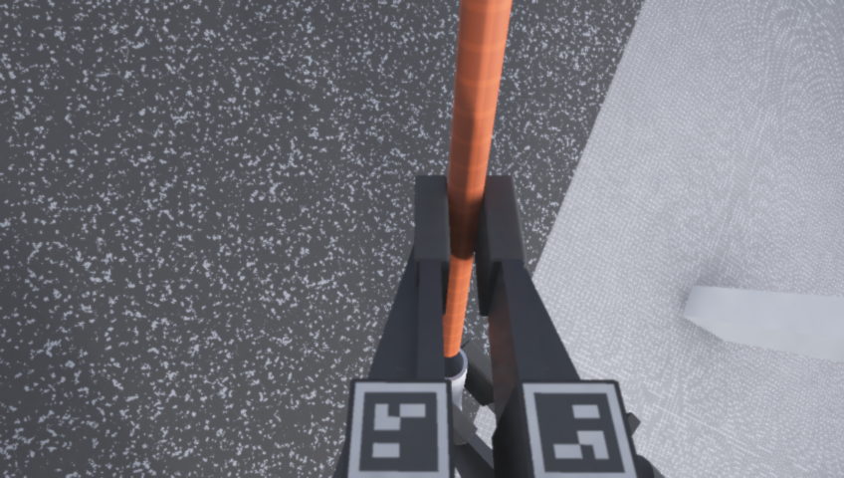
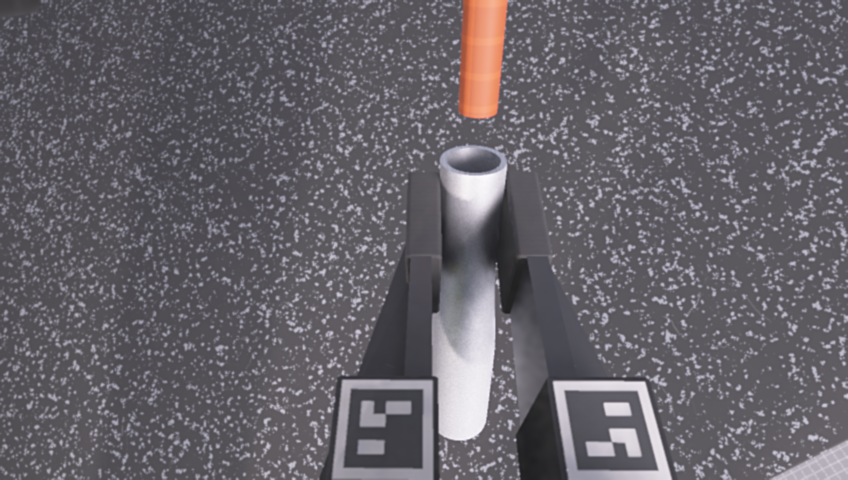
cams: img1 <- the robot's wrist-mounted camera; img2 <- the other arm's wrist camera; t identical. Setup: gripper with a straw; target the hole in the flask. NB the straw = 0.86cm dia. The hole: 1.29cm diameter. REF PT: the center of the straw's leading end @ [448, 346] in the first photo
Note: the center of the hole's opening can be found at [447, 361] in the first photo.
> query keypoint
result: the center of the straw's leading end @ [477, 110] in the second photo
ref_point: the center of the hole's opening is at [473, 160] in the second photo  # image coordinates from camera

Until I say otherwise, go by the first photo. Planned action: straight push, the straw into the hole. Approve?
Yes. It's lined up and straight, so guide it straight in.

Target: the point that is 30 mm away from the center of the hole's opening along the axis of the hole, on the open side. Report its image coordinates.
[451, 323]

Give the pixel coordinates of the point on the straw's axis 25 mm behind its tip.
[451, 311]

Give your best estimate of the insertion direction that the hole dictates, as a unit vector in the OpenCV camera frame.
[0.01, 0.64, 0.77]

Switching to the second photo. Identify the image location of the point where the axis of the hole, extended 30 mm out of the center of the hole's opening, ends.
[481, 23]

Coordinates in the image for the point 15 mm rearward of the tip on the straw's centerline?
[482, 39]

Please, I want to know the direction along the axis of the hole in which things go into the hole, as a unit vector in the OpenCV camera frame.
[0.01, 0.81, 0.58]

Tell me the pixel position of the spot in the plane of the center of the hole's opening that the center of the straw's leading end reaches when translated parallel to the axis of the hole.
[474, 158]

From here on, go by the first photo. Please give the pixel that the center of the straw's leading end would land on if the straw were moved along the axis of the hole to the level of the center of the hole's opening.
[446, 360]

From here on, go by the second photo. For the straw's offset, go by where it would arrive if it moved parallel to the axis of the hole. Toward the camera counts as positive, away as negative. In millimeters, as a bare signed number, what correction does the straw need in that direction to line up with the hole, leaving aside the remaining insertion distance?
0.6
